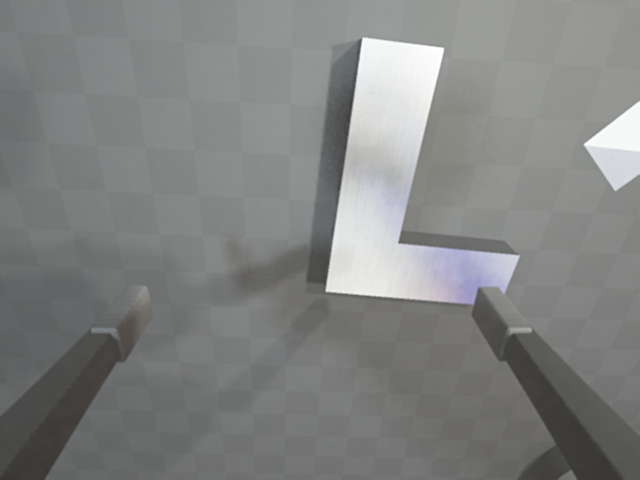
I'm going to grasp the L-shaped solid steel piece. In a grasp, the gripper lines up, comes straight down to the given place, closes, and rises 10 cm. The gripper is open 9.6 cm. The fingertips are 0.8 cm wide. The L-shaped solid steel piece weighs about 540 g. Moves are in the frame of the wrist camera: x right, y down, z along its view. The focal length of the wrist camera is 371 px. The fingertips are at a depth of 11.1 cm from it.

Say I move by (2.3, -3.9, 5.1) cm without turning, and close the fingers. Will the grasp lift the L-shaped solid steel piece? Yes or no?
Yes
